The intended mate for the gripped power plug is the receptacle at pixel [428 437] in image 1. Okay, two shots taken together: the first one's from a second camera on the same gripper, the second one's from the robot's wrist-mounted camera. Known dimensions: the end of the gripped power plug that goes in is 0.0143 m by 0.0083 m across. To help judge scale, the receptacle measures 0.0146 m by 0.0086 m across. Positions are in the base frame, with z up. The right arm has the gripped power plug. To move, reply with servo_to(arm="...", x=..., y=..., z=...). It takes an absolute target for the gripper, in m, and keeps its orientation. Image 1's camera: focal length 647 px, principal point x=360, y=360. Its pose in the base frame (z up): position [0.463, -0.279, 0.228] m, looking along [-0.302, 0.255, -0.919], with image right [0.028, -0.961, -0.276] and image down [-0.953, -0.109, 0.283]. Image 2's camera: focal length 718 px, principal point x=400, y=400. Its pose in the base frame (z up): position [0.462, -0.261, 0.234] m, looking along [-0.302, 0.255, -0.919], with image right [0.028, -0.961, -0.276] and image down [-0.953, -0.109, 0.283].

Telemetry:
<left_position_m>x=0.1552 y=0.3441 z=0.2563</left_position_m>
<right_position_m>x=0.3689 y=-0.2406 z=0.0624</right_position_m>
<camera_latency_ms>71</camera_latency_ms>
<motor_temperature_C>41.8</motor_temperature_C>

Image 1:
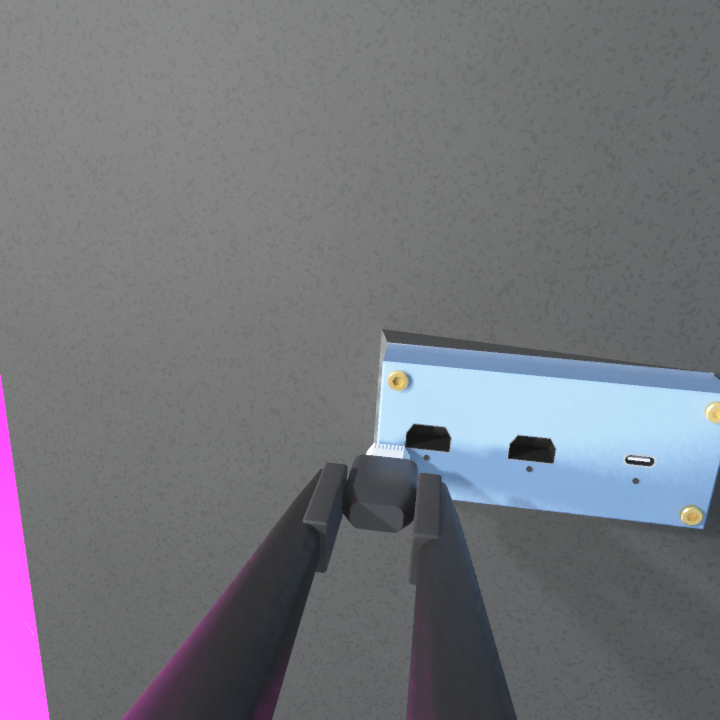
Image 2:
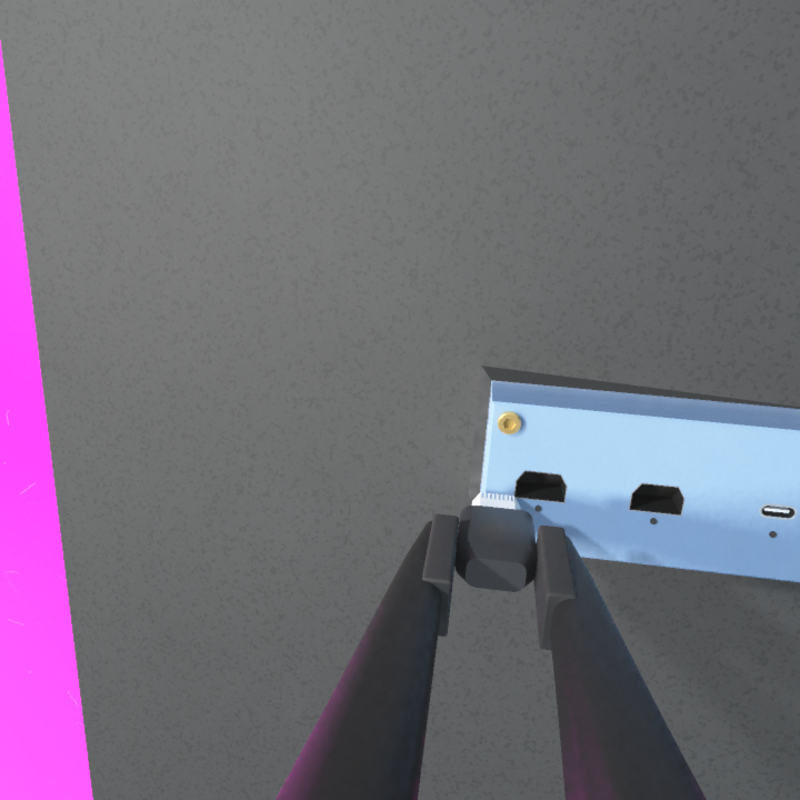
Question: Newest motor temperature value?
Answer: 41.8 C

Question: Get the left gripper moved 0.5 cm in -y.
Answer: servo_to(arm="left", x=0.1552, y=0.3391, z=0.2563)
